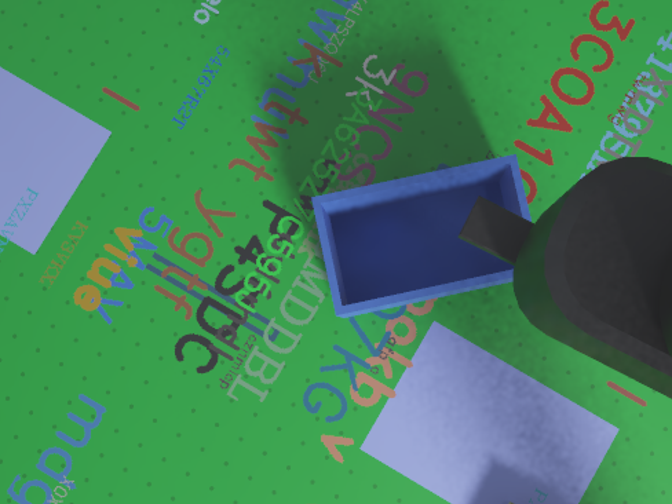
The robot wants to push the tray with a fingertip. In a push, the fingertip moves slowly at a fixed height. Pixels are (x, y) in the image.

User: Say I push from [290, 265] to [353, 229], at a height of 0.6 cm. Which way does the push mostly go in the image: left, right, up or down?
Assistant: right

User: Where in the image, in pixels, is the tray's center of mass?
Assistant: [425, 241]

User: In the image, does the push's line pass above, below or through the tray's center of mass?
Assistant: Above it

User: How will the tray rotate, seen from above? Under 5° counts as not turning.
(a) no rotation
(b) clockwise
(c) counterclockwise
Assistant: b
